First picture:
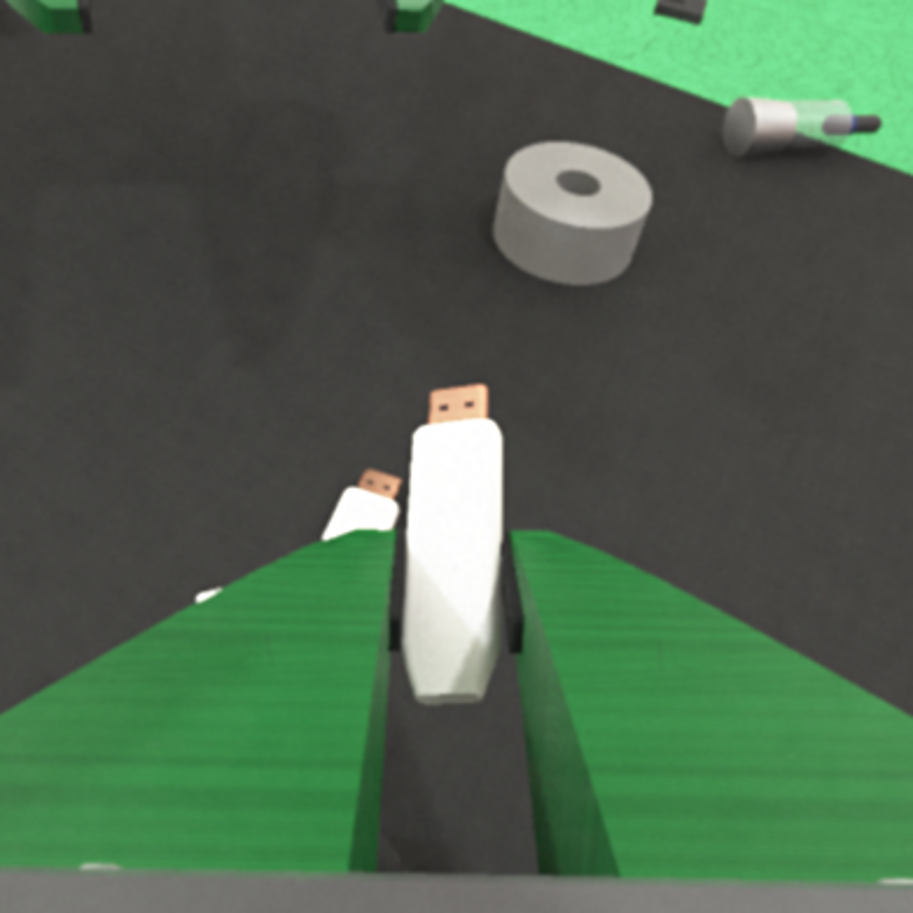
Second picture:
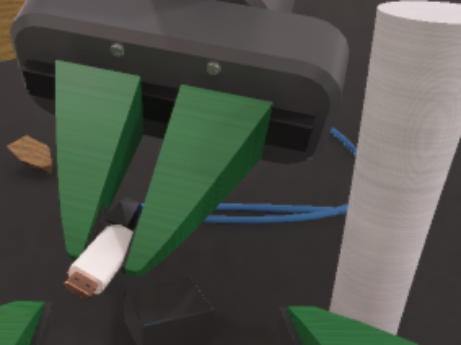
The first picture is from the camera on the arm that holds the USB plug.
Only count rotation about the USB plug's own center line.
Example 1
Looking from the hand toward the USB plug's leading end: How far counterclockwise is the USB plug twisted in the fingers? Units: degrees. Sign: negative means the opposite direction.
17.1
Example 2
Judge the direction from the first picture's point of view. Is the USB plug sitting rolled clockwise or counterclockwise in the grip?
Counterclockwise
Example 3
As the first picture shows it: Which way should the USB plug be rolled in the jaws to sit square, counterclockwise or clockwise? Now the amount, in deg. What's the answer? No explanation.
Clockwise, 17.1°
